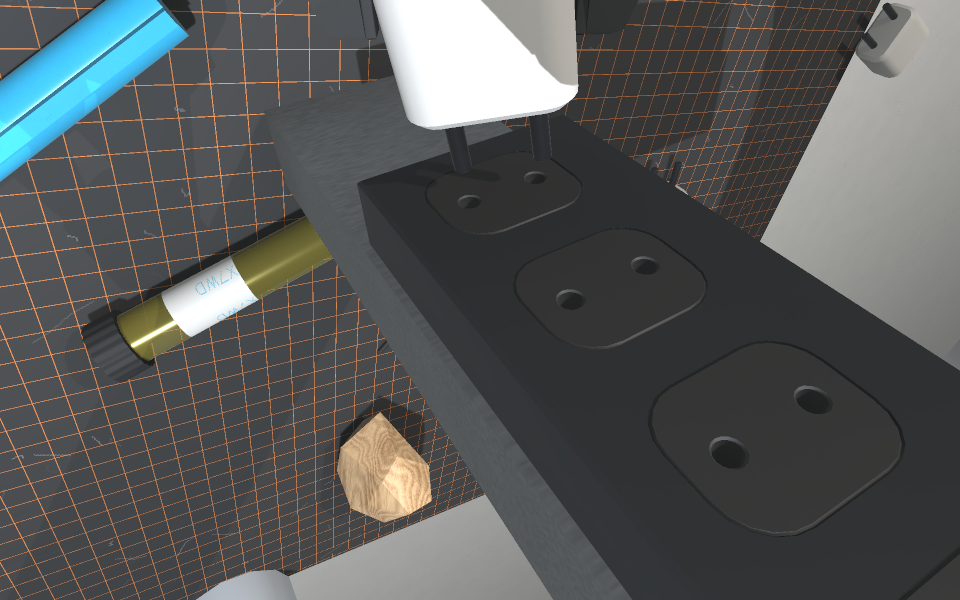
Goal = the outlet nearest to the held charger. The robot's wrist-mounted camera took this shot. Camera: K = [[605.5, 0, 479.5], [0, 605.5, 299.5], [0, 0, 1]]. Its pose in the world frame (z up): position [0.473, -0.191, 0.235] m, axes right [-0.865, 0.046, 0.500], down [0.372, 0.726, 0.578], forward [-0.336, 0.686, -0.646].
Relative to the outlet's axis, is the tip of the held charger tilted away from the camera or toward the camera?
away
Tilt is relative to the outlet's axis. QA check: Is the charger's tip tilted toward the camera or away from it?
The tip is tilted 6° away from the camera.
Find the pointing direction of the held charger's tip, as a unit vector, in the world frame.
[-0.15, 0.99, -0.03]
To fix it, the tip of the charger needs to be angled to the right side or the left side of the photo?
It needs to be angled to the left side.
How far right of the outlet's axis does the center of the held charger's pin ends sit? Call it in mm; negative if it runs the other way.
0.0
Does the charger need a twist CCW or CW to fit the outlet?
It needs a 30° twist CCW.
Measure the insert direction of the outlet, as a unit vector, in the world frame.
[0.00, 1.00, 0.00]
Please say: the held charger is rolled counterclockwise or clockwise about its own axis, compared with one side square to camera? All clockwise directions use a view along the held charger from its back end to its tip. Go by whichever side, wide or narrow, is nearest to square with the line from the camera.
clockwise
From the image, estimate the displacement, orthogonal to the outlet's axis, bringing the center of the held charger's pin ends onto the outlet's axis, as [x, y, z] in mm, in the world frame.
[0.0, 0.0, -0.1]
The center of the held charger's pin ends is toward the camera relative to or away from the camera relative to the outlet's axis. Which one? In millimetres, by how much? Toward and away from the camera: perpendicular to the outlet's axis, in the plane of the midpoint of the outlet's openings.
toward, 0.1 mm
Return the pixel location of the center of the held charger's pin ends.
(502, 163)
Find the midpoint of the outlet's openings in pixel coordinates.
(503, 189)
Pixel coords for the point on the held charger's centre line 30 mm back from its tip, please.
(482, 41)
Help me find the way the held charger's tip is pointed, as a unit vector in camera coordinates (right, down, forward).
[0.16, 0.65, 0.75]
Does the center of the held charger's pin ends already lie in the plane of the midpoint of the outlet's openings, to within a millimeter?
no
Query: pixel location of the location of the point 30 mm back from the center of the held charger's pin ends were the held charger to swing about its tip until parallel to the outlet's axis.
(499, 33)
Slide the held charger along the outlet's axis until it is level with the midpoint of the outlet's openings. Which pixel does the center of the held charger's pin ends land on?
(503, 189)
